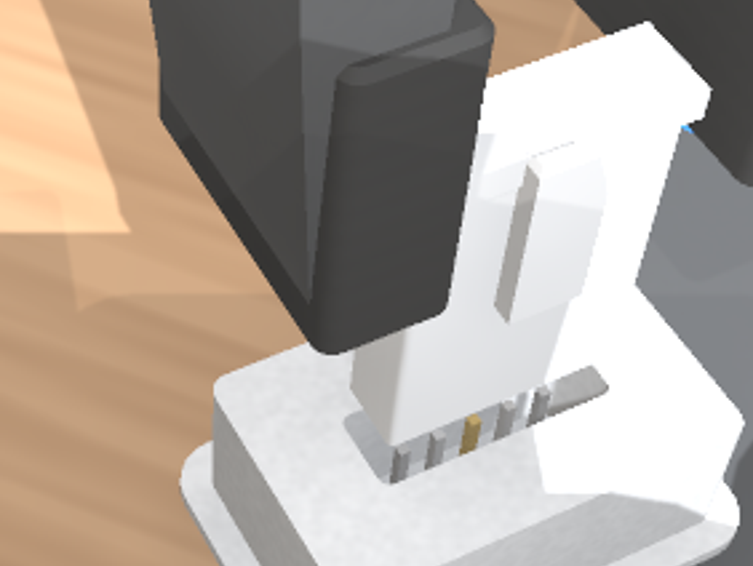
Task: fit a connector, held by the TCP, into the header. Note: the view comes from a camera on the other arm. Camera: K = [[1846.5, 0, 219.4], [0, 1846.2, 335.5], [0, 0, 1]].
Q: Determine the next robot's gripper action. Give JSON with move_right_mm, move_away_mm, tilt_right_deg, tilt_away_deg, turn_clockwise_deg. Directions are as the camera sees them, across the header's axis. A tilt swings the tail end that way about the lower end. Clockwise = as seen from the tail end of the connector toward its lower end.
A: {"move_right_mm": 0.1, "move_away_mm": 0.0, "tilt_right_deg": 0, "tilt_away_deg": 0, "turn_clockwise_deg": 0}
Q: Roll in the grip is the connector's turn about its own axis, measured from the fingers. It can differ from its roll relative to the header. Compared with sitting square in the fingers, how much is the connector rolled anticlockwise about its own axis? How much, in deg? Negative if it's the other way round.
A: 0
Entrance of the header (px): (477, 404)
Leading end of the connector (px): (482, 371)
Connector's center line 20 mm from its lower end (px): (532, 132)
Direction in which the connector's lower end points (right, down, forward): [-0.01, 0.62, 0.79]
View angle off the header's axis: 37°
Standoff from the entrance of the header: 3.3 mm
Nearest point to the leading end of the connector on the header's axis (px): (484, 371)
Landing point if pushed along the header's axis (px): (475, 405)
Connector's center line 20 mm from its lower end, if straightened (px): (532, 132)
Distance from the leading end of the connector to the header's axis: 0.1 mm
